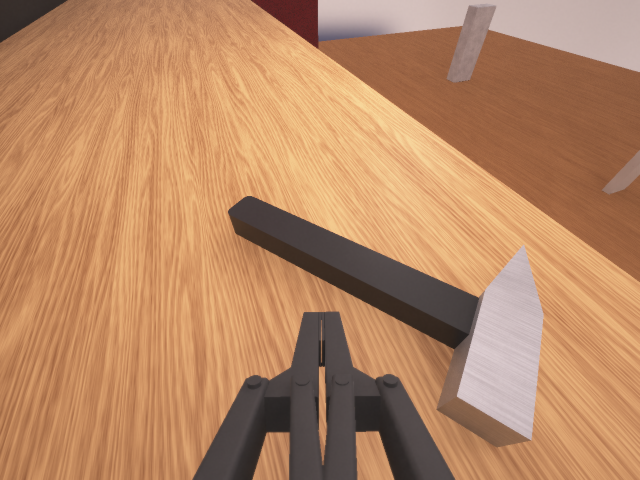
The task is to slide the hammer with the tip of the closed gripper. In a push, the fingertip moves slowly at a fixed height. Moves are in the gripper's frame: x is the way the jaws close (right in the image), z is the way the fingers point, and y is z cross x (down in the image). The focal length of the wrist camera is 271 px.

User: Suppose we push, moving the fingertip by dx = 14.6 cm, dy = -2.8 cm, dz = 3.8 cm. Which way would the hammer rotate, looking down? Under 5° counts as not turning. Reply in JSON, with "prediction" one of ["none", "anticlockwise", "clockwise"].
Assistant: {"prediction": "clockwise"}

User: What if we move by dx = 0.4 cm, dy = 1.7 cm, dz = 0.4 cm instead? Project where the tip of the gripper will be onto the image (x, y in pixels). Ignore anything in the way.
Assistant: (330, 349)

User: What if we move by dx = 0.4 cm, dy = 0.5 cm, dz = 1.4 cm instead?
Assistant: (328, 320)

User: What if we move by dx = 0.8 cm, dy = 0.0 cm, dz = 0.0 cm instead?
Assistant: (336, 323)

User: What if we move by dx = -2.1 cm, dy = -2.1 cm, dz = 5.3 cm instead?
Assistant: (290, 257)

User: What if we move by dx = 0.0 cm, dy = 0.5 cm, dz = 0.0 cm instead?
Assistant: (321, 331)
